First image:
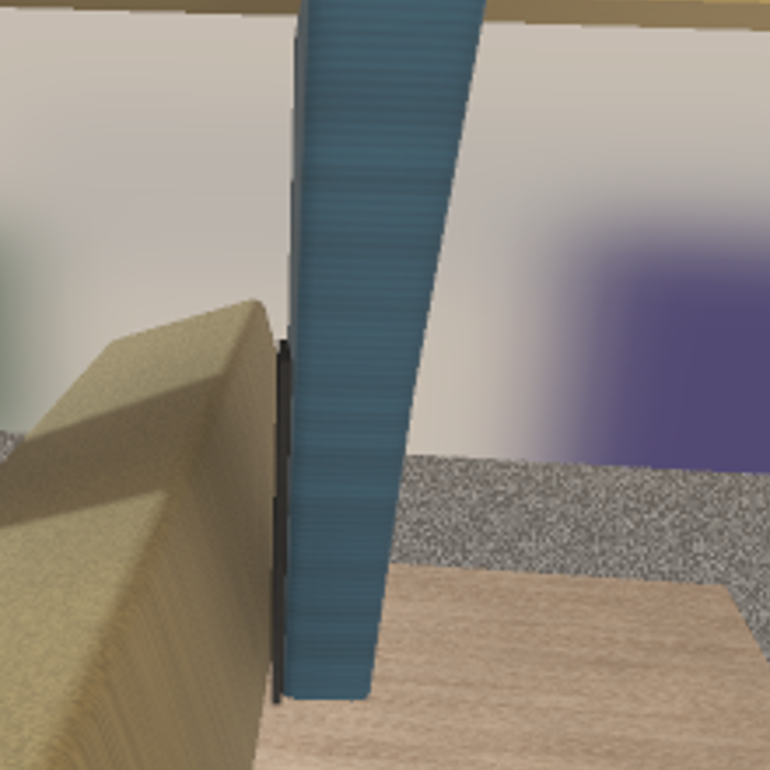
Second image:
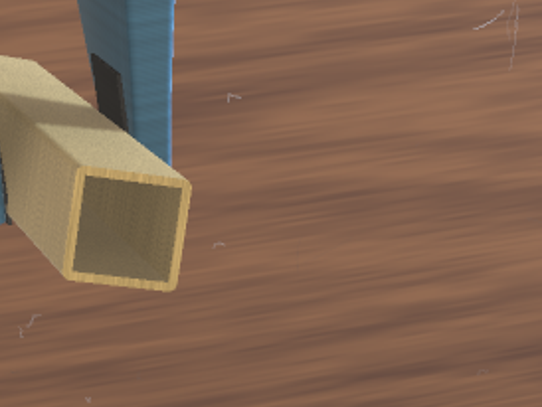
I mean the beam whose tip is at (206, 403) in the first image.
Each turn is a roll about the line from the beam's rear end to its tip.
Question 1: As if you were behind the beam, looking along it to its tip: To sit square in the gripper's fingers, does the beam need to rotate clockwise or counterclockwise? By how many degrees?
17° clockwise

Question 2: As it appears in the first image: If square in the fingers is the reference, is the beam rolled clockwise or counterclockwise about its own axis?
counterclockwise

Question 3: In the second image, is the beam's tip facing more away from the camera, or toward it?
toward
